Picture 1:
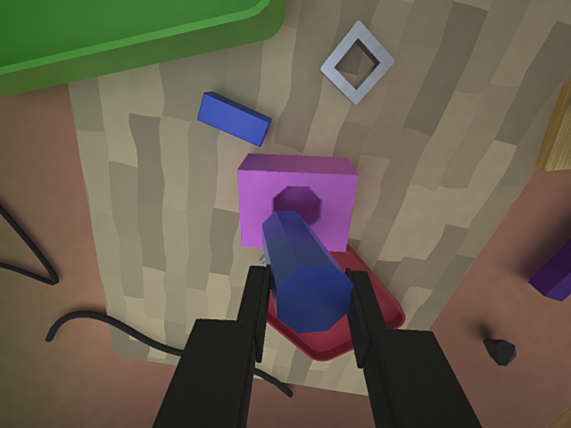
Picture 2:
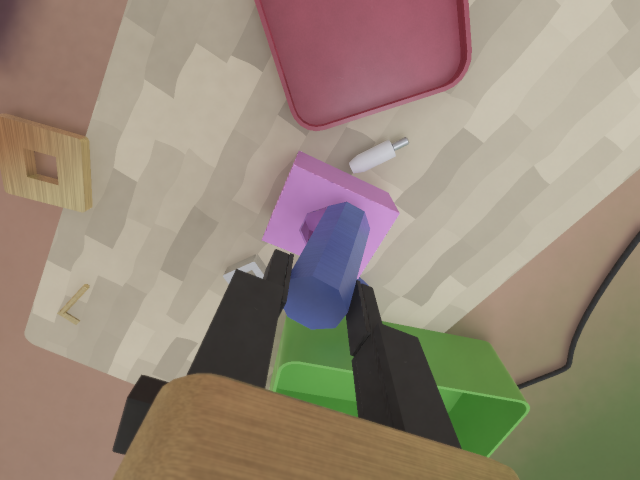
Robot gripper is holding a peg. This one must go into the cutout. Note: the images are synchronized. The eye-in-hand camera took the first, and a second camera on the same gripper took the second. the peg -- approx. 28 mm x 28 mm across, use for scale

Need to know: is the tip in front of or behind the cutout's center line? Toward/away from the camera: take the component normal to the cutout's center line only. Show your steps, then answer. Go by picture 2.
Picture 2: tip at (344,224), cutout at (325,231)
Picture 1: tip at (284,232), cutout at (296,209)
Let g be the gap along the axis, d the offset away from picture 2's camera, and s the offset to the right in picture 2
s ≈ 12.1 mm
In picture 2 it looks -3.9 mm out along the axis: 0.44 g + 0.9 d - 0.06 s = -3.9
In picture 1 it looks 14.4 mm out along the axis: 0.44 g - 0.8 d + 0.41 s = 14.4
Solving: g = 8.0 mm, d = -7.4 mm
So: in front
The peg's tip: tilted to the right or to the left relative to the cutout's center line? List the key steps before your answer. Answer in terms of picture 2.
Tip at (344,224)
50 mm back along its center line: (323,276)
If it were straight, that would be at (351,271)
The difference has a component of 28.2 px to the left
At about 2.19 px/mm, that's 28.2 / 2.19 = 12.9 mm
Its rear end leans asin(12.9 / 50) = 15° that way, so its tip points to the right
So: right
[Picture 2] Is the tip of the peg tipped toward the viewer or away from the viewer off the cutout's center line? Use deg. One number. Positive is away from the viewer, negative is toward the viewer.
-3
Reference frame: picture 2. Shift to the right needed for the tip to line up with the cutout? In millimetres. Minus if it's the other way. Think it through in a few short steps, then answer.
Tip at (344,224), cutout at (325,231)
Gap along the axis ≈ 8.1 mm
Pushed straight in, it lands at (344,219)
Its miss has a component of 19.3 px to the right
Scale that way ≈ 1.6 px/mm
Offset = 19.3 / 1.6 = 12.1 mm
So: -12.1
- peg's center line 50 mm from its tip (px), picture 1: (303,274)
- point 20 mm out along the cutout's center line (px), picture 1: (296,225)
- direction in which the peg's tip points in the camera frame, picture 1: [-0.16, -0.29, 0.94]
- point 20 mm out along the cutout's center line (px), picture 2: (325,246)
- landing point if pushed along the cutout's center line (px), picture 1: (285,226)
